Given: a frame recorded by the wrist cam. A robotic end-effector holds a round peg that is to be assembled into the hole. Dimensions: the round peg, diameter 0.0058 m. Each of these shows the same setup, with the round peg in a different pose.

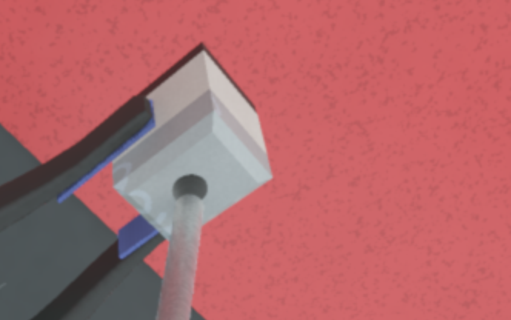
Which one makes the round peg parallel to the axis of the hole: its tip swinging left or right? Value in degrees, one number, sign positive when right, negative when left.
-9

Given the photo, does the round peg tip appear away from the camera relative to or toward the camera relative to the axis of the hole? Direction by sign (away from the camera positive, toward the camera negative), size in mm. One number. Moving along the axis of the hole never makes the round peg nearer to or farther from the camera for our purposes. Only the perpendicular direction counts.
3.4
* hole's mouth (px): (189, 189)
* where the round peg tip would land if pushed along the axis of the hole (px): (189, 204)

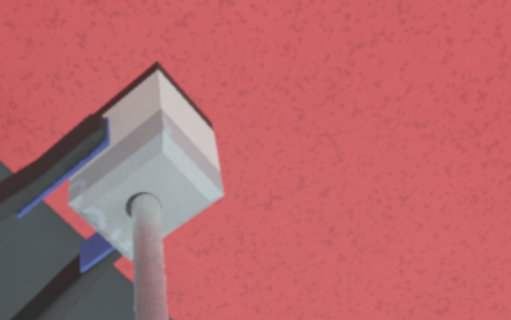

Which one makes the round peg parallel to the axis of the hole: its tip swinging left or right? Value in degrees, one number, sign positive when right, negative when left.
0

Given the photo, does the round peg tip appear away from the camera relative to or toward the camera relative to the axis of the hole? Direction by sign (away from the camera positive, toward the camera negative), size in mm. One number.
-0.4

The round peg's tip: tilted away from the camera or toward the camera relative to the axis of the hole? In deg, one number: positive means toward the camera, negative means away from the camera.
0
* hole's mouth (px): (142, 207)
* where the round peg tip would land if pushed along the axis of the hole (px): (145, 205)
